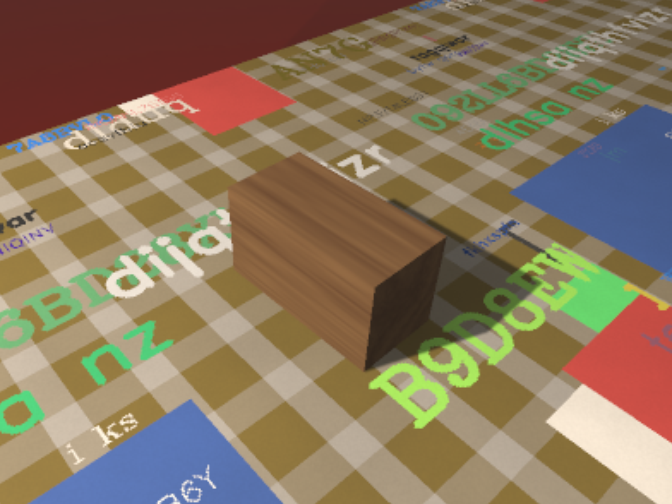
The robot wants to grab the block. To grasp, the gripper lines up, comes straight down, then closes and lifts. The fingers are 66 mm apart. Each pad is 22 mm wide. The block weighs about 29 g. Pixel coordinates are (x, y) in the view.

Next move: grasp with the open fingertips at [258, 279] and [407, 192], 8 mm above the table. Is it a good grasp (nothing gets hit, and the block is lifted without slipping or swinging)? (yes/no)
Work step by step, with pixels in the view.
Way in: clear.
The fingers overlap it by 24 mm from their tips.
Width at the pads: 30 mm
Once gripped, the pads press on it head-on.
Weight: about 29 g
Center of mass: [329, 254], 12 mm horizontally from the middle of where it's gripped
The pads can hold that.
Answer: yes
